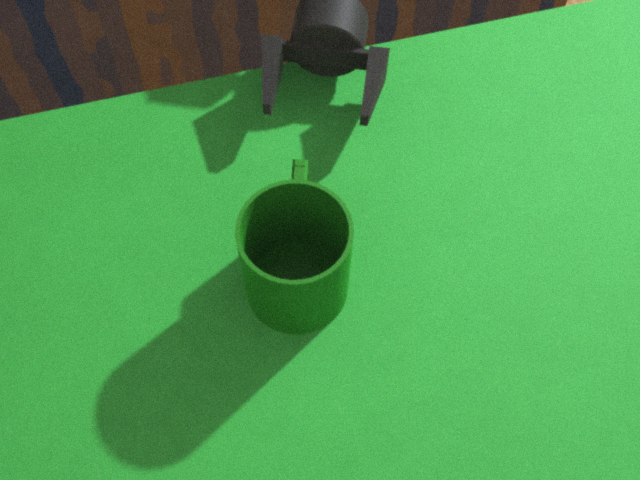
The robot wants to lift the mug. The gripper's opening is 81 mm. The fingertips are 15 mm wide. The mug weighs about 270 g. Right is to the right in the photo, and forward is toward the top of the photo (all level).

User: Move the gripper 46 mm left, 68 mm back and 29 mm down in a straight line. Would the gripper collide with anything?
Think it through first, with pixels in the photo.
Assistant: Path of the gripper's tip: [315, 116] to [263, 197]
Height above the table: 42 mm to 13 mm
After 19 mm, the body of the gripper hits the table at [318, 75].
Answer: Yes.
